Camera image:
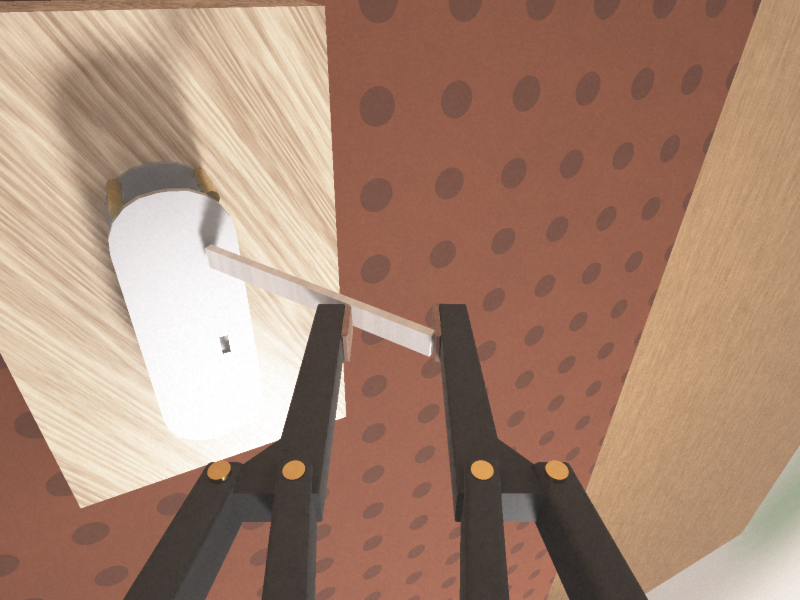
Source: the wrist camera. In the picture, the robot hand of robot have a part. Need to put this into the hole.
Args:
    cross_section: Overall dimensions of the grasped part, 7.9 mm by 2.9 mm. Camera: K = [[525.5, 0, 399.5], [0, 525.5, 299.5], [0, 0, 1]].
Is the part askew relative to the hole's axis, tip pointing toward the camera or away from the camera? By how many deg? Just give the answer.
8° toward

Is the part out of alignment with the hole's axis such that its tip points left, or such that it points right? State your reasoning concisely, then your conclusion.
Tip at [209, 255]
50 mm back along its center line: [329, 303]
If it were straight, that would be at [243, 336]
The difference has a component of 95.6 px right
At about 3.49 px/mm, that's 95.6 / 3.49 = 27.4 mm
Its tail end leans asin(27.4 / 50) = 33° that way, so its tip points left
Final answer: Left

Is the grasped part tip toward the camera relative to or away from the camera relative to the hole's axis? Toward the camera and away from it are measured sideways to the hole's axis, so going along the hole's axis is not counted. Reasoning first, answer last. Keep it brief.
Tip at [209, 255], hole at [225, 344]
Gap along the axis ≈ 2.5 mm
Pushed straight in, it lands at [208, 252]
Its miss has a component of 92.1 px toward the camera
Scale that way ≈ 2.31 px/mm
Offset = 92.1 / 2.31 = 39.9 mm
Final answer: Toward
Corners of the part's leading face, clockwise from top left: [204, 248], [210, 244], [215, 263], [209, 267]
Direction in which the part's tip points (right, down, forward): [-0.87, -0.32, 0.37]
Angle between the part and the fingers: 61°
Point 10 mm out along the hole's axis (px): [230, 359]
